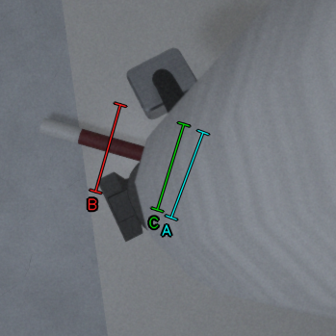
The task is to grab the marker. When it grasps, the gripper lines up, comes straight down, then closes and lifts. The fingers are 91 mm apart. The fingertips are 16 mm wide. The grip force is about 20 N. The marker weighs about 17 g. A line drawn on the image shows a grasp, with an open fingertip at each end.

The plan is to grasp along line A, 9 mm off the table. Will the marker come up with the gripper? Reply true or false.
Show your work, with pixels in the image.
Open fingertips: (171, 217) and (203, 132)
Way in: clear.
Between the pads: nothing. They close 7 mm to the side of it.
Answer: false
